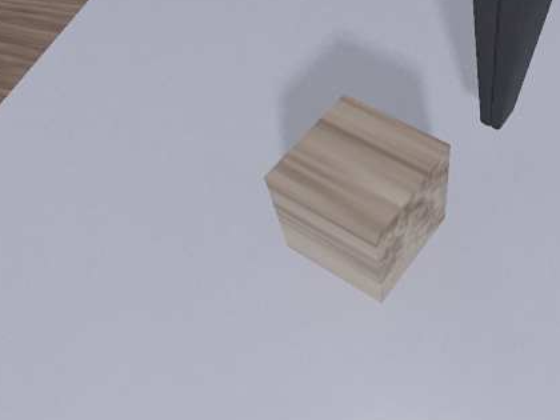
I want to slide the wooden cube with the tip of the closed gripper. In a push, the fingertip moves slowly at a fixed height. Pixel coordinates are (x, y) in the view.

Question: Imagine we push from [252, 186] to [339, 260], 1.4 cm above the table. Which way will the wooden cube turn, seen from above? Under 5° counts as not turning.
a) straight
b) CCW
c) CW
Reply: b
